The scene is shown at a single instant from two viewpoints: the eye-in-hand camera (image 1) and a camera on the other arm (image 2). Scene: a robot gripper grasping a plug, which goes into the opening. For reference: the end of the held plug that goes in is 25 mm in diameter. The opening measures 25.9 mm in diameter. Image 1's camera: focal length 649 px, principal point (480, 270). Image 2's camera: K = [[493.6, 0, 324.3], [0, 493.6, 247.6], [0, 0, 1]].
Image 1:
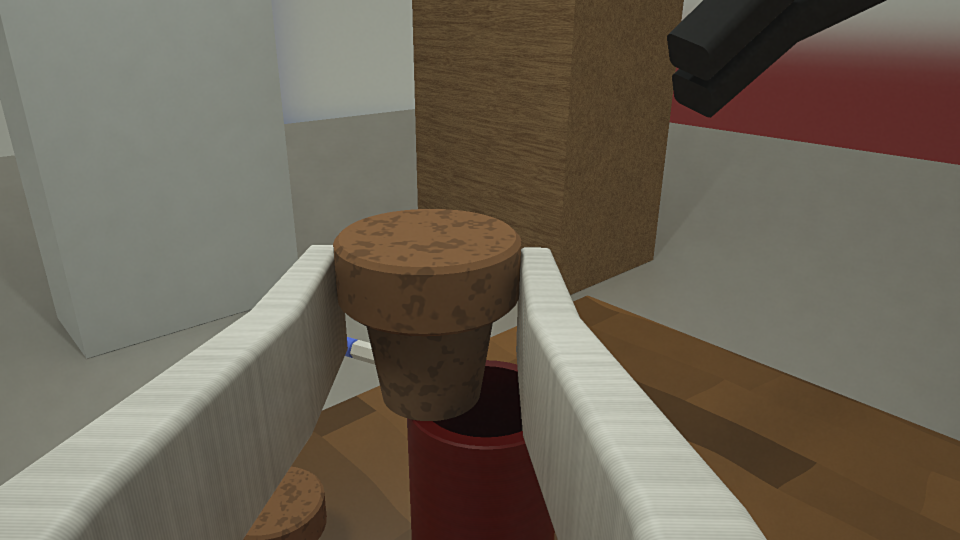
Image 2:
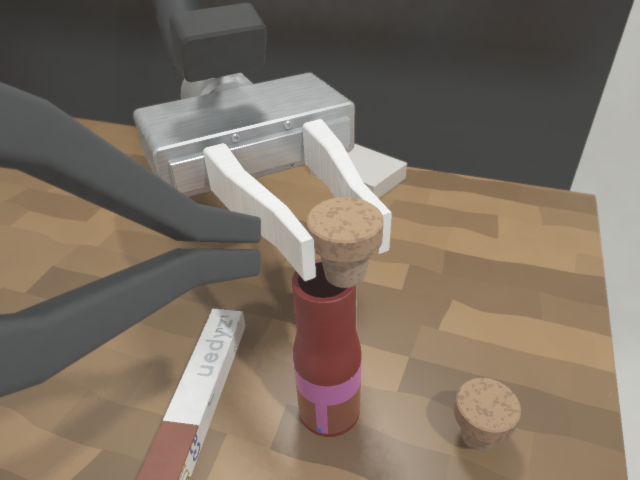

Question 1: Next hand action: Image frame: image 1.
Shift the plug 11.0 mm right and 2.2 mm closer to the camera. Then push it straight in.
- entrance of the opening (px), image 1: (484, 398)
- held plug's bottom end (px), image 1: (431, 392)
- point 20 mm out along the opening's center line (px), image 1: (486, 310)
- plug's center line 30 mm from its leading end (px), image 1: (428, 257)
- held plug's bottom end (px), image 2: (345, 273)
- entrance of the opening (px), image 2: (324, 279)
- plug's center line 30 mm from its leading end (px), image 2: (345, 225)
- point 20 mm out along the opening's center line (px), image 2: (322, 247)
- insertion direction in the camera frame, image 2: [0.03, 0.77, 0.64]
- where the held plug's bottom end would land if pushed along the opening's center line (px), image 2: (345, 273)
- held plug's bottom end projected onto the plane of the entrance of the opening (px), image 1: (431, 393)
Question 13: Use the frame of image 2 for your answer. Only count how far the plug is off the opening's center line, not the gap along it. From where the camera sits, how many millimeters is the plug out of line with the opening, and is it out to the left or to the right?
10.6 mm, to the right
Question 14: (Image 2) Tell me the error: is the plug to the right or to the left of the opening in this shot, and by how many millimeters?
To the right, 10.6 millimeters
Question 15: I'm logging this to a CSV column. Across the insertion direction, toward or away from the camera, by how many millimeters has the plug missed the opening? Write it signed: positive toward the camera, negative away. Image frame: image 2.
-3.5
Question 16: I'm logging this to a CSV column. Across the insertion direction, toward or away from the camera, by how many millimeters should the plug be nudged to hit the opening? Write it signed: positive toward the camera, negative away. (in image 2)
3.5
